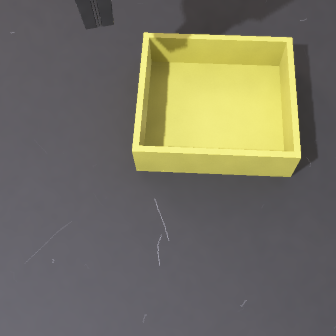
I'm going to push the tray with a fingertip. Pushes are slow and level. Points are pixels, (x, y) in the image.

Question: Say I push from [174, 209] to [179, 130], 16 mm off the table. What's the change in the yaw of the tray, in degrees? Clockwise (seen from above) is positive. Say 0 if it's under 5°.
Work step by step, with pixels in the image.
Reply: In the image, it goes mostly up.
The center of mass is at [215, 106].
The push's line passes left of the center of mass.
Pushing up, left of the center of mass, turns it clockwise.
Answer: 15
